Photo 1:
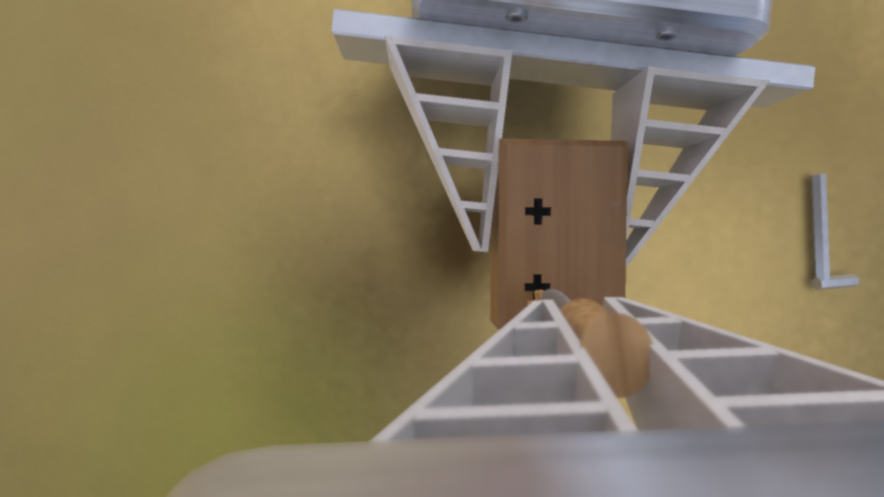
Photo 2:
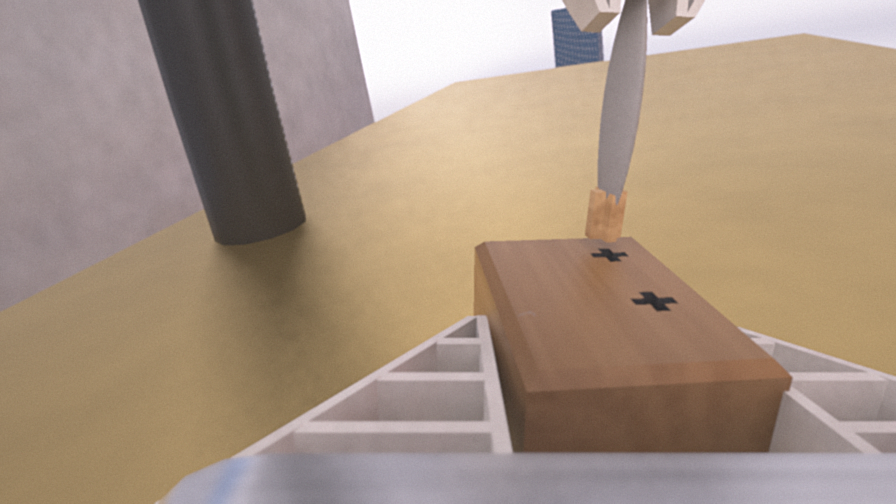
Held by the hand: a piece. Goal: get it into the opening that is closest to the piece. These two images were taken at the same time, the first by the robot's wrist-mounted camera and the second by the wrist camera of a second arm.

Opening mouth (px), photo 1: (537, 287)
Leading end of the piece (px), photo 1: (539, 303)
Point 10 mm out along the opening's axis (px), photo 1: (547, 291)
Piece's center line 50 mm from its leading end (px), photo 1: (604, 346)
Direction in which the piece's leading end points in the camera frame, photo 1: [-0.01, -0.02, 1.00]
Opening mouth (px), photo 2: (609, 254)
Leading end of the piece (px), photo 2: (602, 236)
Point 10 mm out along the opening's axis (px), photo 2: (615, 198)
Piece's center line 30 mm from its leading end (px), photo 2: (627, 55)
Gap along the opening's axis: 2 mm
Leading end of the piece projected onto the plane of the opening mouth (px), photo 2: (601, 247)
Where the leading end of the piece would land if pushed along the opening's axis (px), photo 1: (537, 301)
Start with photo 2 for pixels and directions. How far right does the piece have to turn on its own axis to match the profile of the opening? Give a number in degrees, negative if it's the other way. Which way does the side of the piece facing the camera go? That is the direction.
-9
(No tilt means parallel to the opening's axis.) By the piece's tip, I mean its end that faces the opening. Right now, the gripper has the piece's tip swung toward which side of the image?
Left
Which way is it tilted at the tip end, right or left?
left
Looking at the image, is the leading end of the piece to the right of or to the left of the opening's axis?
Left
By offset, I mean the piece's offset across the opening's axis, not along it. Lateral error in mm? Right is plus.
-1 mm
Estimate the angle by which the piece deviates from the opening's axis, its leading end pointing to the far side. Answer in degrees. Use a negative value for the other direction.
-1
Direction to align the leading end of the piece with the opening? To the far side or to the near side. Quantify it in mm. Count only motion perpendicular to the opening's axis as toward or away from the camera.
Near side, 3 mm
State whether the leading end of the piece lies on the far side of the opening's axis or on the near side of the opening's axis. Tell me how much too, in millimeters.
Far side, 3 mm
